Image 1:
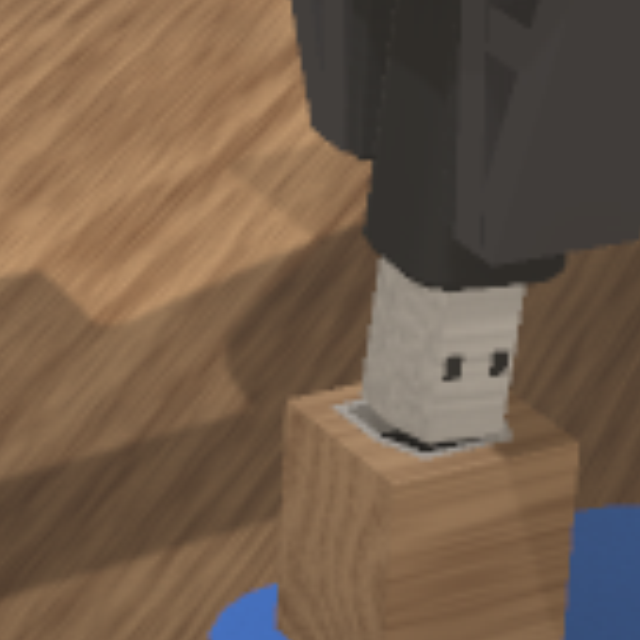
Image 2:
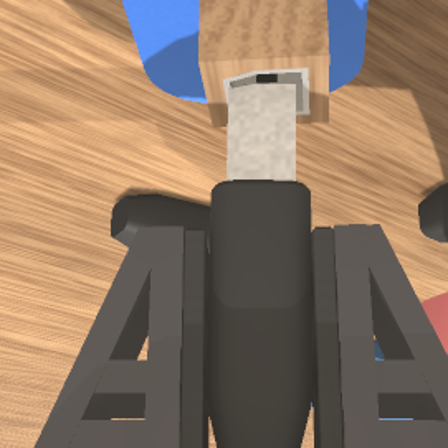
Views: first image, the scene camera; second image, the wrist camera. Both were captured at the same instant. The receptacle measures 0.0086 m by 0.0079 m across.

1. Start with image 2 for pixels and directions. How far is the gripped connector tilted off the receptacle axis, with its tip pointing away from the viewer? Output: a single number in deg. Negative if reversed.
-4

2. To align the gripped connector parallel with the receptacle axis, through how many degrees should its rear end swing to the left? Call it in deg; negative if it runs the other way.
-1

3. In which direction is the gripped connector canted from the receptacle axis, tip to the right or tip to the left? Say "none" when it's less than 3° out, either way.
none
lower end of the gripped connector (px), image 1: (437, 418)
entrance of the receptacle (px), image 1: (431, 420)
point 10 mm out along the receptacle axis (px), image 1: (439, 287)
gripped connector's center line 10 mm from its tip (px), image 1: (458, 284)
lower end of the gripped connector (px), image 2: (261, 97)
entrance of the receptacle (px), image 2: (267, 93)
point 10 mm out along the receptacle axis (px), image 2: (268, 173)
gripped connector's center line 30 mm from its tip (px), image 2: (259, 363)
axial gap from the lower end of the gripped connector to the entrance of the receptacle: 0 mm
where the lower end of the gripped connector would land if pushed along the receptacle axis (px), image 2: (261, 94)
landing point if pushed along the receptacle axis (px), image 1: (437, 424)
